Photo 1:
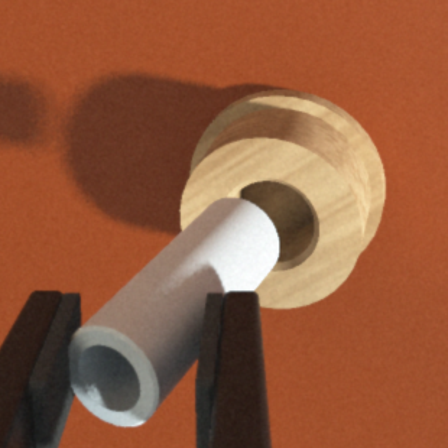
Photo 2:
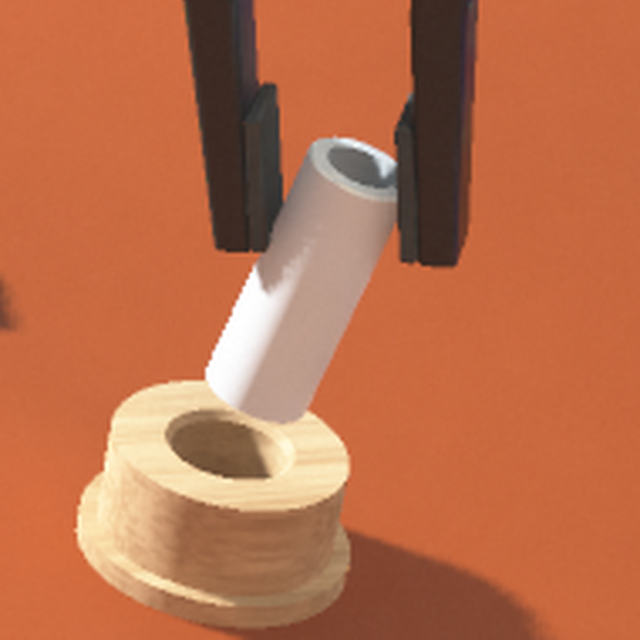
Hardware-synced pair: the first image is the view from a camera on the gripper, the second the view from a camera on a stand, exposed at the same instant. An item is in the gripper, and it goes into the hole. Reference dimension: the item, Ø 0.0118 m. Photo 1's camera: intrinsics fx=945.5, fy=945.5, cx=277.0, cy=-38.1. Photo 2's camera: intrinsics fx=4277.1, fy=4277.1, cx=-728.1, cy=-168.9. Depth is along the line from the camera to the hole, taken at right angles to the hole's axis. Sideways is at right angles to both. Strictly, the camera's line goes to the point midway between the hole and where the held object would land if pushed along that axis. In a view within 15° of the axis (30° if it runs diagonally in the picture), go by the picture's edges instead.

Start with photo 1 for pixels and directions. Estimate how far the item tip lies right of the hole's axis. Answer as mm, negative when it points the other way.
-3.1

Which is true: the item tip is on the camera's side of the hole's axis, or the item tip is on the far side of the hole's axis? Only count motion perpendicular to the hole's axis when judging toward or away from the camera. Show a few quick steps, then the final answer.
Photo 1: leading end at (239, 237), hole at (269, 225)
Photo 2: leading end at (256, 390), hole at (230, 444)
Let g be the gap along the axis, d the offset away from photo 1's camera, and s the offset to the right in photo 1
s ≈ -3.1 mm
In photo 1 it looks 3.2 mm out along the axis: 0.51 g + 0.86 d + 0.02 s = 3.2
In photo 2 it looks 6.6 mm out along the axis: 0.86 g + 0.45 d + 0.25 s = 6.6
Solving: g = 9.6 mm, d = -1.9 mm
=> Camera's side

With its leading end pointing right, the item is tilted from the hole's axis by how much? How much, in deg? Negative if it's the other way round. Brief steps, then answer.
Leading end at (239, 237)
30 mm back along its center line: (115, 371)
If it were straight, that would be at (170, 379)
The difference has a component of 53.6 px left
At about 9.45 px/mm, that's 53.6 / 9.45 = 5.7 mm
Its rear end leans asin(5.7 / 30) = 11° that way, so its leading end points right
=> 11

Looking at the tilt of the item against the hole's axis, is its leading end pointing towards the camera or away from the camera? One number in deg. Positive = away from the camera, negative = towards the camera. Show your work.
Leading end at (239, 237)
30 mm back along its center line: (115, 371)
If it were straight, that would be at (170, 379)
The difference has a component of 21.9 px away from the camera
At about 7.85 px/mm, that's 21.9 / 7.85 = 2.8 mm
Its rear end leans asin(2.8 / 30) = 5° that way, so its leading end points towards the camera
=> -5
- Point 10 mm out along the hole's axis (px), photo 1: (253, 260)
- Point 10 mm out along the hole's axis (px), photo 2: (243, 370)
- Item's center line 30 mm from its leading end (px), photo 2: (356, 176)
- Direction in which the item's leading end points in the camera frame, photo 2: [-0.26, 0.84, 0.47]
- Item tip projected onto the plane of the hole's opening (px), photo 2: (243, 461)
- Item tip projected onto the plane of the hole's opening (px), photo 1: (255, 204)
